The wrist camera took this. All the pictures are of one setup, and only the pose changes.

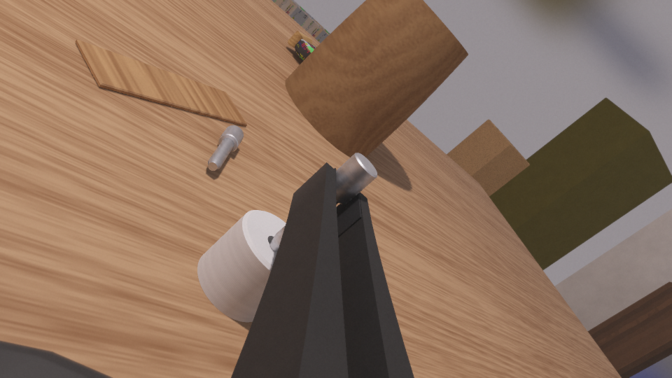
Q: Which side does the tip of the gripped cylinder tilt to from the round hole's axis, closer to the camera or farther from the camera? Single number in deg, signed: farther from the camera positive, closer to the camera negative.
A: 0.0
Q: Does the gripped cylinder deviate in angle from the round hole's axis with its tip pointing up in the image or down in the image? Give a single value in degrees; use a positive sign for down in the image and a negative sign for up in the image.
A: 0.0
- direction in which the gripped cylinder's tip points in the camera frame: [-0.70, 0.63, 0.33]

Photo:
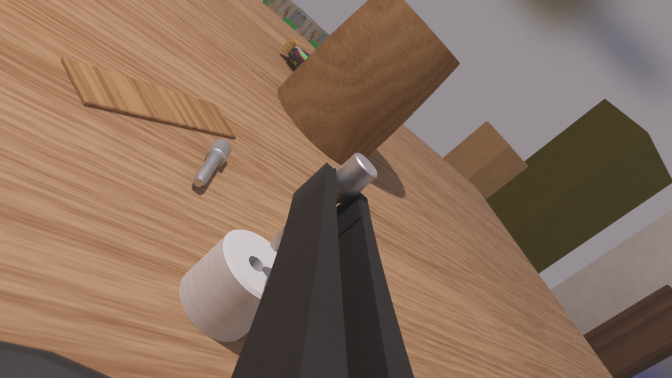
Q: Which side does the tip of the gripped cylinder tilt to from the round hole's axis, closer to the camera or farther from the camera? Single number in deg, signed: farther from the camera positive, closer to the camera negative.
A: 0.0
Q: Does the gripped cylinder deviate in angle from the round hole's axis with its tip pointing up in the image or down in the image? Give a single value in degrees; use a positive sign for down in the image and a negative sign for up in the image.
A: 0.0
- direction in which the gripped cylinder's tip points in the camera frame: [-0.70, 0.63, 0.33]
